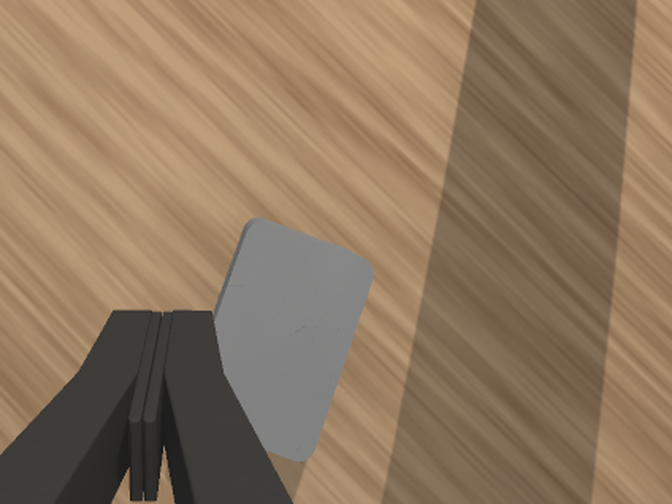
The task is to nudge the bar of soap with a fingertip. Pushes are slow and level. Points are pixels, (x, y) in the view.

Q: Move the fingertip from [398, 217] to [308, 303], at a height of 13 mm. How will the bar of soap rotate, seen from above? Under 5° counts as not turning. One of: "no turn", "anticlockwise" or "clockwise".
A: no turn
